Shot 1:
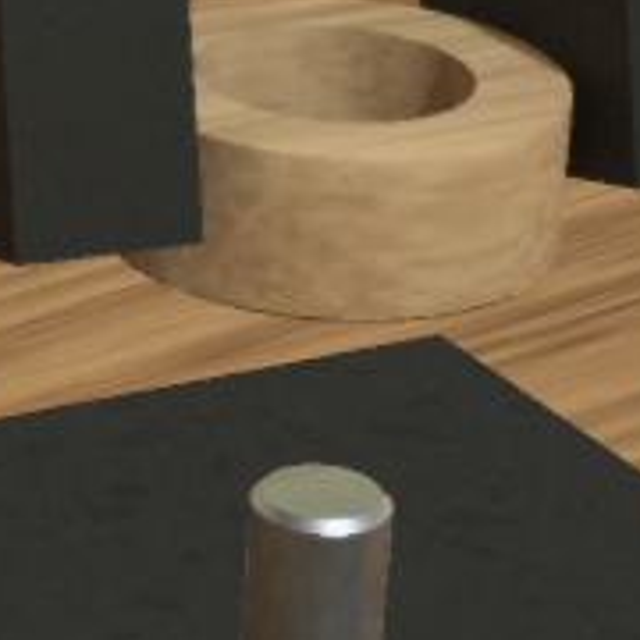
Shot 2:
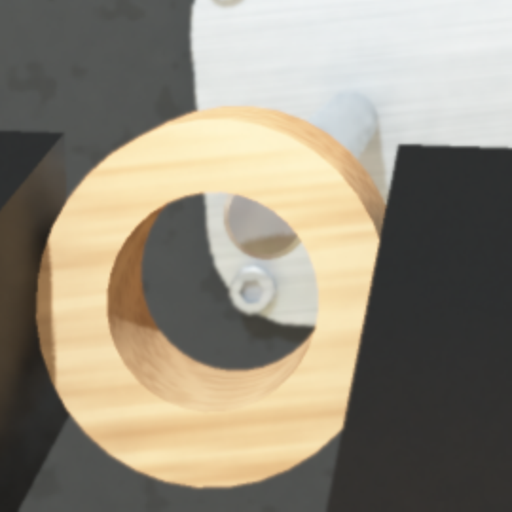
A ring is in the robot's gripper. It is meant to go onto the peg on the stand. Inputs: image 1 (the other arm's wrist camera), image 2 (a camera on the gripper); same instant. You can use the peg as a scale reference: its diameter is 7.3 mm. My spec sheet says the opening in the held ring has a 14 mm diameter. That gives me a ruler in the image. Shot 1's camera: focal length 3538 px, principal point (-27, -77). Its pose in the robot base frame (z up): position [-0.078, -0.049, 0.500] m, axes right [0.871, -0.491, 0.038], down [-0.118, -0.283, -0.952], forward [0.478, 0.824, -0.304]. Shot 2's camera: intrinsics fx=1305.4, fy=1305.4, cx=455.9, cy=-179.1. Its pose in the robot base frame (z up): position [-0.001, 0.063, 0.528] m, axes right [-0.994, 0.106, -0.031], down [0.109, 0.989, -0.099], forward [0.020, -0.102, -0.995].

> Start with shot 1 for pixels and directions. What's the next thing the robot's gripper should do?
It's lined up and straight, so slide it straight on.
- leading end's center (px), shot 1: (322, 229)
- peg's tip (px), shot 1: (322, 491)
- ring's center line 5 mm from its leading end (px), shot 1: (329, 136)
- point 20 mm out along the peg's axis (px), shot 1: (349, 127)
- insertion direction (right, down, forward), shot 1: [-0.04, 0.95, 0.30]
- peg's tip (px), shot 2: (265, 215)
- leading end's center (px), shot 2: (237, 270)
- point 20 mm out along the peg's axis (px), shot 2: (213, 275)
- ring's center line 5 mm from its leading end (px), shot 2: (223, 287)
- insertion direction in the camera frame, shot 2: [0.03, 0.10, 0.99]
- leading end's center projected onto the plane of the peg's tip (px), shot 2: (271, 228)
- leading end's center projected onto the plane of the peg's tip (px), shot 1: (304, 484)
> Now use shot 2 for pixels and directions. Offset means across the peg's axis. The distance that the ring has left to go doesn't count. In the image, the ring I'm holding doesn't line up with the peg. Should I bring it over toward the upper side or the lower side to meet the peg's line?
upper
